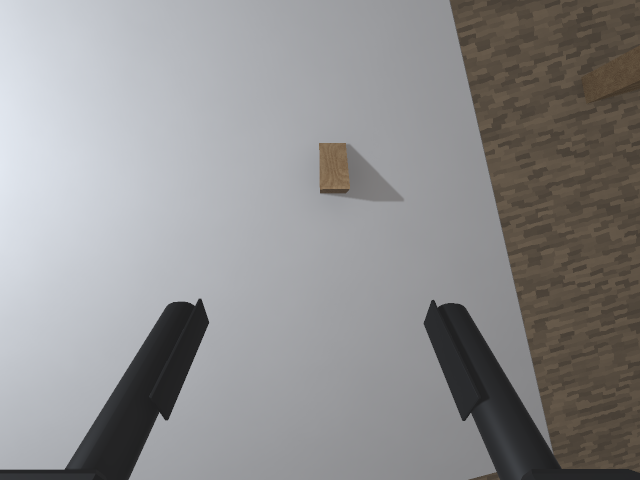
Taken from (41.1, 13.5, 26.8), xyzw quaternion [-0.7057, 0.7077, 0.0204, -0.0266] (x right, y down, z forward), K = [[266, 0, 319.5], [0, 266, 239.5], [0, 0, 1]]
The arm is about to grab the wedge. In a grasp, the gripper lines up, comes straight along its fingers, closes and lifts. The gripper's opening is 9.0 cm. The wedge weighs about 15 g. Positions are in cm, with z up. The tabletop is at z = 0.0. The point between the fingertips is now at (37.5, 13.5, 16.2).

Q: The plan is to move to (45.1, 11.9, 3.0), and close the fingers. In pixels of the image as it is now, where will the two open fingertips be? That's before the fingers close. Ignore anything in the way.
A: (283, 176) and (385, 177)

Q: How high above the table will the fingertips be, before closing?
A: 3.0 cm

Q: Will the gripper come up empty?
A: No.

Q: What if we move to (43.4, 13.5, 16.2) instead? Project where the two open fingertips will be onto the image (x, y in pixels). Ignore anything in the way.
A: (200, 162) and (430, 164)

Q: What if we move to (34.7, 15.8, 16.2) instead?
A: (152, 377) and (370, 378)

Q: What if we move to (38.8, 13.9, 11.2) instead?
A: (233, 259) and (386, 260)

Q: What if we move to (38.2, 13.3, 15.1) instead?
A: (219, 287) and (421, 288)

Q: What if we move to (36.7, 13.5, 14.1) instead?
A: (224, 312) and (409, 313)

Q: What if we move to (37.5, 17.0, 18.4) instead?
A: (66, 332) and (348, 334)

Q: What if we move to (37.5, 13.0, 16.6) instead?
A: (214, 314) and (444, 315)

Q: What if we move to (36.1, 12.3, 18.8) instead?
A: (212, 379) and (499, 380)
